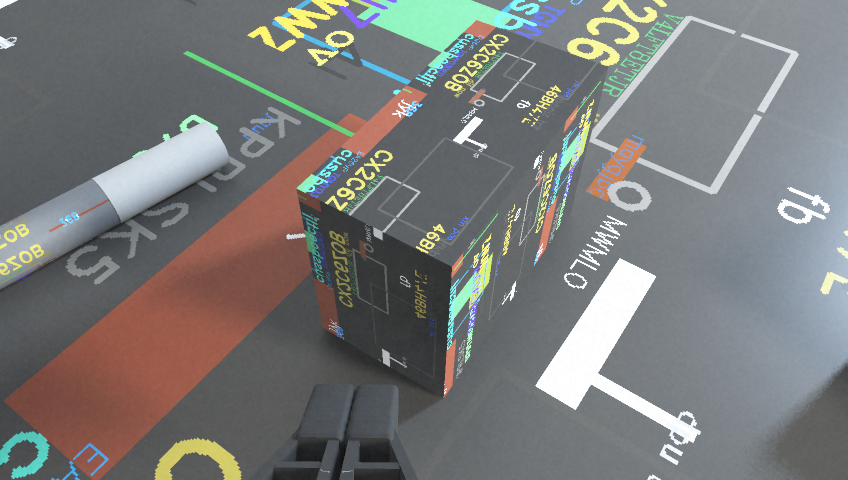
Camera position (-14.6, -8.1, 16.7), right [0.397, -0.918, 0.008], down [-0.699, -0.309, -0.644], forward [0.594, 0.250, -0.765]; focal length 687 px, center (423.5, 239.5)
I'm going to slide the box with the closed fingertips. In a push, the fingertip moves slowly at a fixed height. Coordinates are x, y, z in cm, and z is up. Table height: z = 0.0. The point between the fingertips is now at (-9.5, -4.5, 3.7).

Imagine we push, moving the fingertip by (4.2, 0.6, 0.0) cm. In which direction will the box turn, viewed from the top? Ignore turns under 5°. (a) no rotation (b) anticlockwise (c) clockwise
a

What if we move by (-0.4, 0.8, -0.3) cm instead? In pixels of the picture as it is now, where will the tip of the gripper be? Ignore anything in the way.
(313, 430)

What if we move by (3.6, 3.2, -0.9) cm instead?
(311, 272)
